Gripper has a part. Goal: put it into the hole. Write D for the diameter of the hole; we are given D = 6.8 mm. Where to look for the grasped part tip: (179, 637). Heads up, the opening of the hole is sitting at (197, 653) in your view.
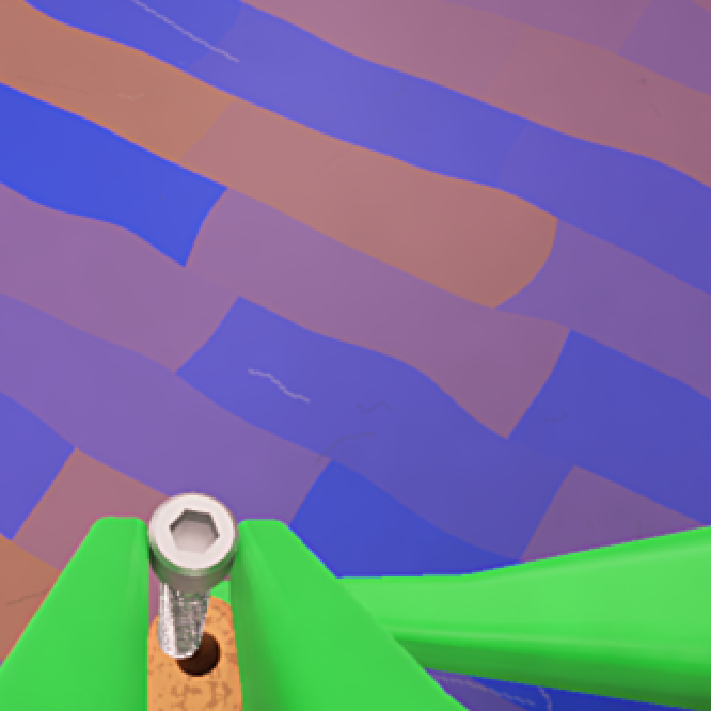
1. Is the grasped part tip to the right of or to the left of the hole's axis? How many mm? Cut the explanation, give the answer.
1.3 mm left
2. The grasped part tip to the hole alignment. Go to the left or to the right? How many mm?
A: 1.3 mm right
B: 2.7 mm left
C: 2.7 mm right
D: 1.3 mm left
A
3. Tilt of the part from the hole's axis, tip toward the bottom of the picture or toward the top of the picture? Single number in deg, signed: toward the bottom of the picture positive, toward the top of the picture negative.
3
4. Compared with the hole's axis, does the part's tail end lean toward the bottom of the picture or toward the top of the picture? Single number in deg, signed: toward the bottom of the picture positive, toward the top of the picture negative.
-3
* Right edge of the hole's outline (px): (221, 652)
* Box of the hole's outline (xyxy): [174, 630, 221, 676]
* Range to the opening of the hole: 14.4 cm
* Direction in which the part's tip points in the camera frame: [-0.02, 0.43, 0.90]
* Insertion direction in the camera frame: [0.20, 0.38, 0.90]
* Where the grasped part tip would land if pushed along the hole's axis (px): (188, 650)
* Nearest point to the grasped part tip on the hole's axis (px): (188, 641)
